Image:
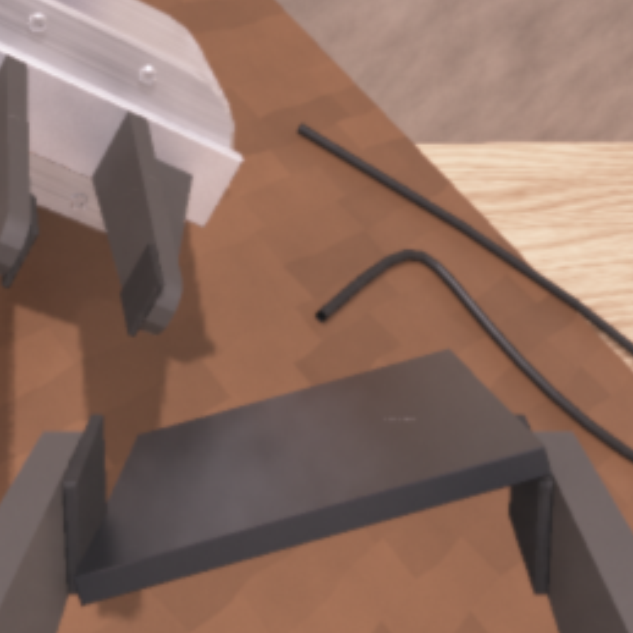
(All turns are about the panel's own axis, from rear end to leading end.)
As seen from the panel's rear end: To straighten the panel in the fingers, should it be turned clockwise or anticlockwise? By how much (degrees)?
clockwise, 15 degrees
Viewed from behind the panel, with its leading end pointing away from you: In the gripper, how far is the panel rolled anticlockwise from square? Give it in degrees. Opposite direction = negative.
15
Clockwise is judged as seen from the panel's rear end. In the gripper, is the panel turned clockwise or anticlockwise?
anticlockwise
